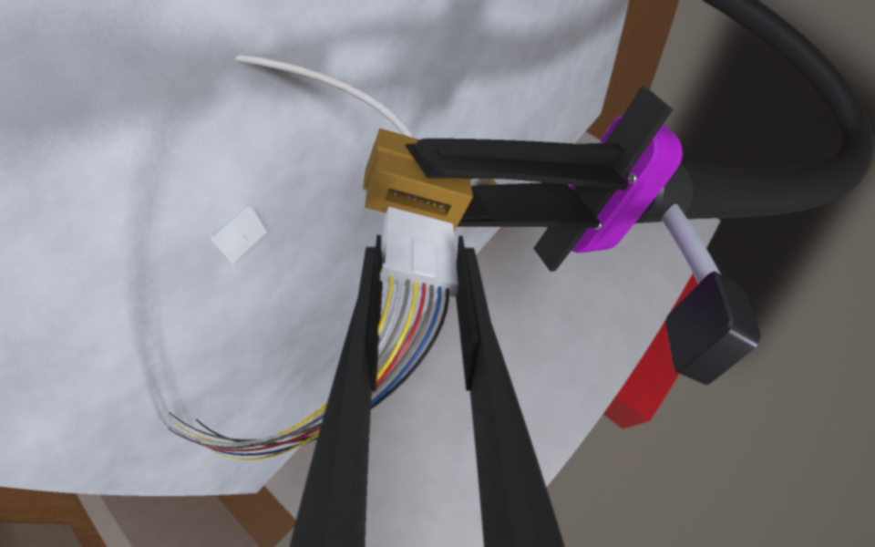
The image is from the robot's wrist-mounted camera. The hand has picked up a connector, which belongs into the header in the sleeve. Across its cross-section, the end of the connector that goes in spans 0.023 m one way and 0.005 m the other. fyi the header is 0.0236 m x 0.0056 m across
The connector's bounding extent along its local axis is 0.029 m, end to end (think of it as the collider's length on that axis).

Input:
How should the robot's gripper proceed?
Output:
It's lined up and straight, so guide it straight in.

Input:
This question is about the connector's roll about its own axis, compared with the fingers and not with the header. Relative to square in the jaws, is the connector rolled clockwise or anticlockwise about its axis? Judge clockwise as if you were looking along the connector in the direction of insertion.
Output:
Clockwise

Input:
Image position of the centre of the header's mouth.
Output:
[418, 202]

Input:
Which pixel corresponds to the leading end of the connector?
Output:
[418, 220]

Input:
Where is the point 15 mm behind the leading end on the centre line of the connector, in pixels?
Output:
[419, 250]

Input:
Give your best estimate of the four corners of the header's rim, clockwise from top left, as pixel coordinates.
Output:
[389, 188], [451, 205], [446, 216], [384, 200]

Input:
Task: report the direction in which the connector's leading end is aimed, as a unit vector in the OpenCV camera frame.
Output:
[-0.02, -0.73, 0.69]

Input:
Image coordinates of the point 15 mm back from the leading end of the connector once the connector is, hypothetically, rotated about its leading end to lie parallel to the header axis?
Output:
[419, 250]

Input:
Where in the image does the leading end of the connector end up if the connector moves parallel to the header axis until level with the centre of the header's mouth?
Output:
[418, 202]
